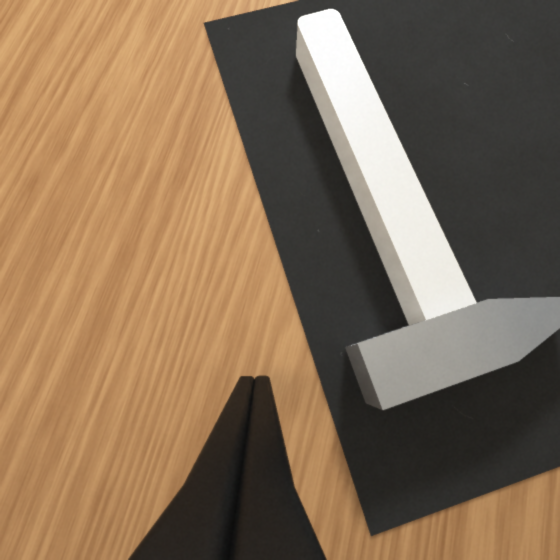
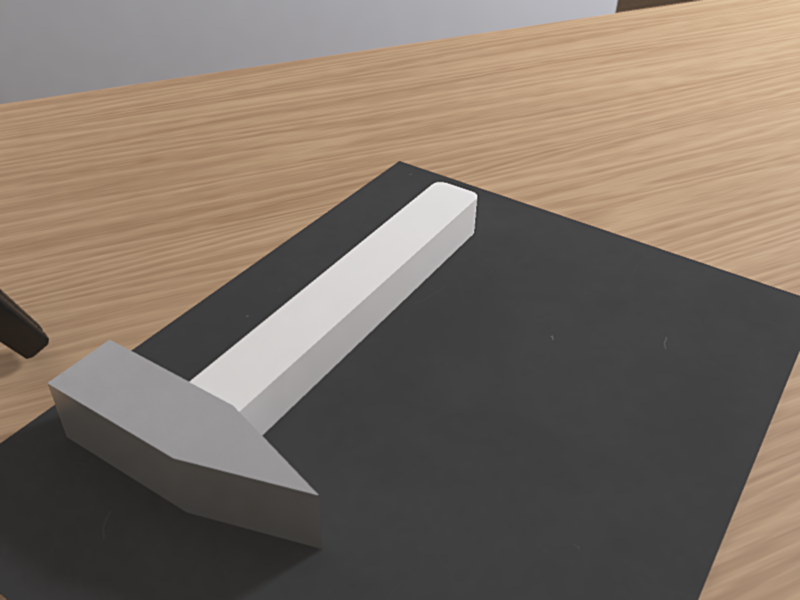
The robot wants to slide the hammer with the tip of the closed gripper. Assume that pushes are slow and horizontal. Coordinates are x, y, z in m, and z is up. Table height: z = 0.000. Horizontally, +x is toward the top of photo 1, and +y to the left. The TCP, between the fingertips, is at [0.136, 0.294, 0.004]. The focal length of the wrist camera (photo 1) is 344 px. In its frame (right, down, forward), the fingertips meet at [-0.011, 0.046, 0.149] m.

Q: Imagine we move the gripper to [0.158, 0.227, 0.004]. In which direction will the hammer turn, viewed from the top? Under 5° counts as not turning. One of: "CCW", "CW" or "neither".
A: neither

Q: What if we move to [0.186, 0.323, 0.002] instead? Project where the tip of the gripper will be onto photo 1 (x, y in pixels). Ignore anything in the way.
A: [196, 275]
